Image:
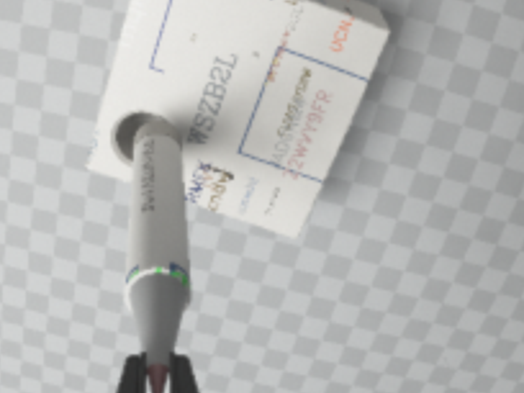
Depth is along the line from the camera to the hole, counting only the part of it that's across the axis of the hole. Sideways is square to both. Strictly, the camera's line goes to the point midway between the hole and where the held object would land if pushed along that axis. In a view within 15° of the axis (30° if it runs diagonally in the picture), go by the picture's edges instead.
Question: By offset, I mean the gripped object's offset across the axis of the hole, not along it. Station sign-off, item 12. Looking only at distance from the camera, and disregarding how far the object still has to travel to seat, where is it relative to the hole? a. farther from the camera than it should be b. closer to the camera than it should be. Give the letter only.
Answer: b
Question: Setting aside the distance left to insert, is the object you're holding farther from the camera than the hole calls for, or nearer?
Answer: Nearer
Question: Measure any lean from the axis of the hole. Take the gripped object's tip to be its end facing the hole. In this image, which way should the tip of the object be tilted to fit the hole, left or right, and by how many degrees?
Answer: Right, 8.9 degrees
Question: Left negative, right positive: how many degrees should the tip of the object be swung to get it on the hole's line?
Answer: 8.9°
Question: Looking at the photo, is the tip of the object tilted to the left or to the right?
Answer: To the left.
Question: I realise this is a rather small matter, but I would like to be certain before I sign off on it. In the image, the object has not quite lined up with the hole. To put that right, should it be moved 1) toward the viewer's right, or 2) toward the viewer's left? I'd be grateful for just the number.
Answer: 2
